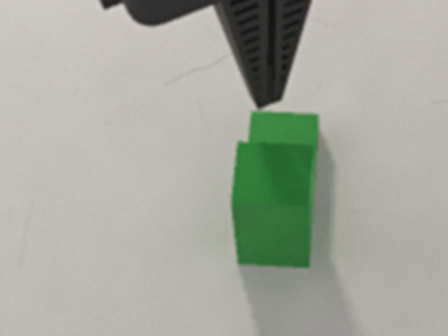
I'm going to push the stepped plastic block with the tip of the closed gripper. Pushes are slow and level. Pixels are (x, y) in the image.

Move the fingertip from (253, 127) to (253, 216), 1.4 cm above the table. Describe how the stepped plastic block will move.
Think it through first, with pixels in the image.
In the image, it goes mostly down.
The center of mass is at (276, 195). Projected to the push's height, it's at (276, 205).
The push's line passes left of the center of mass.
Pushing down, left of the center of mass, turns it counterclockwise.
Answer: It slides, and turns counterclockwise by about 30° (seen from above).
